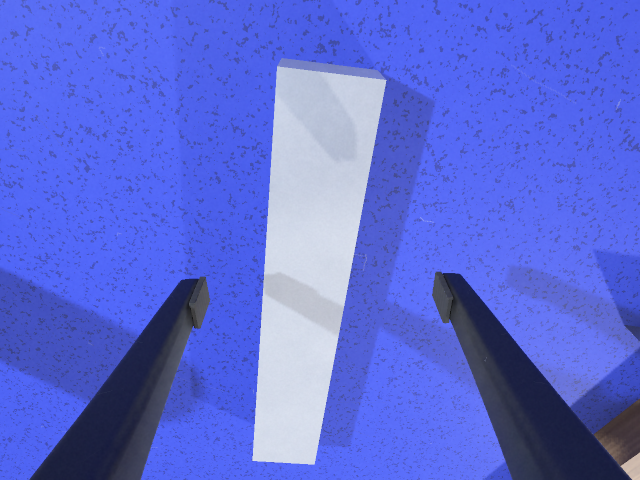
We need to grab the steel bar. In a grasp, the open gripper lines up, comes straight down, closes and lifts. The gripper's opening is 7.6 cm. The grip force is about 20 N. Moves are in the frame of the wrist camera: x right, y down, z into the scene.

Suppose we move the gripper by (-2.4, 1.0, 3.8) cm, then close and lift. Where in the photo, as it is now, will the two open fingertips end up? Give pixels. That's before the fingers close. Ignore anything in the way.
(175, 300) and (353, 297)

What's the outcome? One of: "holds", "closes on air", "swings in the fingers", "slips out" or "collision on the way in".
holds

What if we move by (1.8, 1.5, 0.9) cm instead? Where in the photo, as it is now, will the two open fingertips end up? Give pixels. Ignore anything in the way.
(265, 328) and (476, 323)

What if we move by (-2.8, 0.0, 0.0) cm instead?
(126, 288) and (351, 283)
